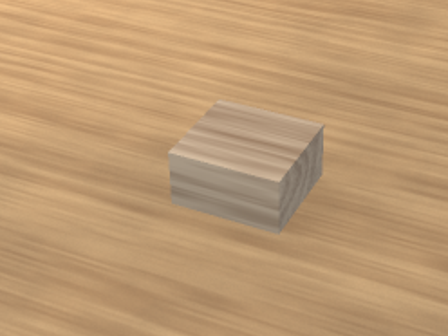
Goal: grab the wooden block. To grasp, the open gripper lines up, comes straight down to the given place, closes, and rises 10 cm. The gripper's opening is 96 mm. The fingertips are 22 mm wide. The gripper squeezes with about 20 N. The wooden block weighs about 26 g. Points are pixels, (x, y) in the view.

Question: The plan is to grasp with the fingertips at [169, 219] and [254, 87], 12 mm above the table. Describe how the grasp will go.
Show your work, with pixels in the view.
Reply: Way in: clear.
The fingers overlap it by 11 mm from their tips.
Width at the pads: 43 mm
Once gripped, the pads press on it head-on.
Weight: about 26 g
Center of mass: [247, 163], 16 mm horizontally from the middle of where it's gripped
The pads can hold that.
Answer: It's held firmly, and lifts cleanly.
